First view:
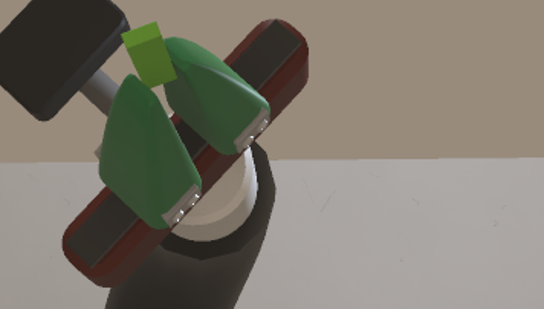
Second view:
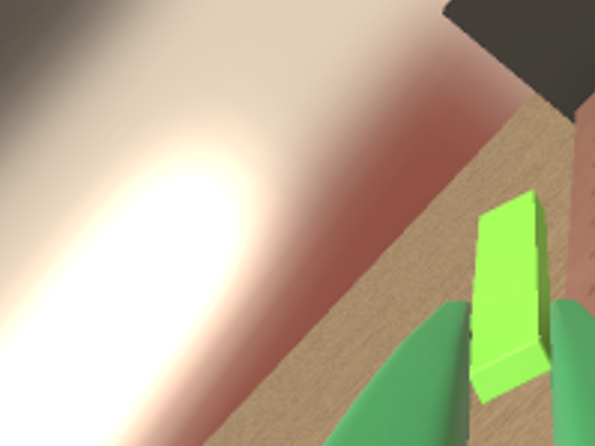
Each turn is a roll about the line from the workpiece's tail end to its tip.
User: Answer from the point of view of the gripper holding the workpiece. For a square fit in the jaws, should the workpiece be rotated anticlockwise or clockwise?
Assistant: Clockwise

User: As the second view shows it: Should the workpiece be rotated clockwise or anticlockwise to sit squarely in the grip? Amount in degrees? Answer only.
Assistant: 26.5° clockwise

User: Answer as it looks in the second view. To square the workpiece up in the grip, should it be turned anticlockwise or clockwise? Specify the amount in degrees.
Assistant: 26.5° clockwise
